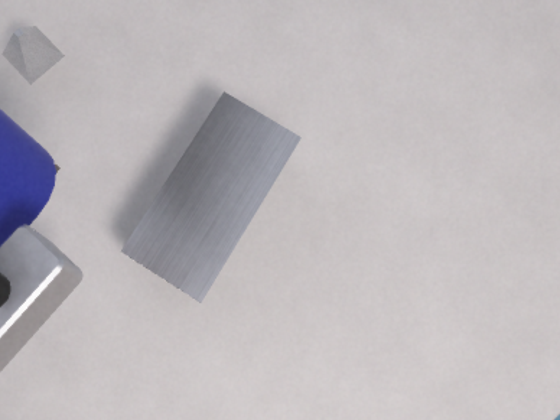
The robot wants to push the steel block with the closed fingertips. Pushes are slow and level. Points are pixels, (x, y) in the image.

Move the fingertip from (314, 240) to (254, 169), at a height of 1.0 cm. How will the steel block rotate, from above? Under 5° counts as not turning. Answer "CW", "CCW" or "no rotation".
CCW
